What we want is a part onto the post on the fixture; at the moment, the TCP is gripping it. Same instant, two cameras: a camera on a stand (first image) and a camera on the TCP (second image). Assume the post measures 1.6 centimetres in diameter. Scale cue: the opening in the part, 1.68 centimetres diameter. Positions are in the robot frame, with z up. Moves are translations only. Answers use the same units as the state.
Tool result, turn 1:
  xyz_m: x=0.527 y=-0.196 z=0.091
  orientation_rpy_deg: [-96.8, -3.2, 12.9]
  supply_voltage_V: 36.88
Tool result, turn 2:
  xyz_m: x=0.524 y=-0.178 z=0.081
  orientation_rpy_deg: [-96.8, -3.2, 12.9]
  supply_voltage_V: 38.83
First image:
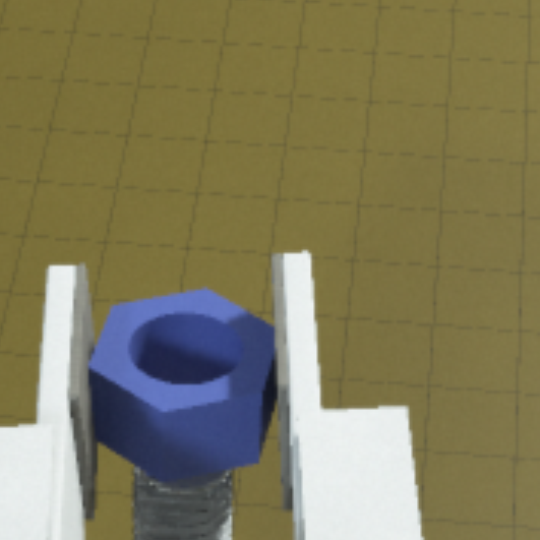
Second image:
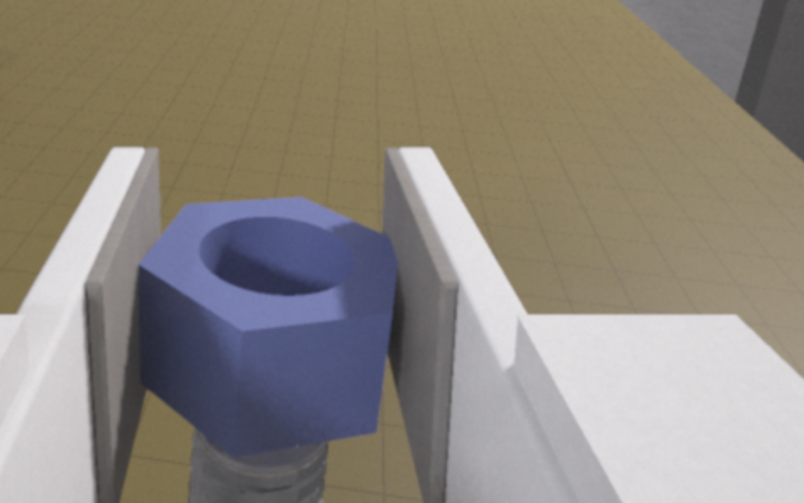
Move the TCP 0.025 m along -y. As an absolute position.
x=0.524 y=-0.203 z=0.081
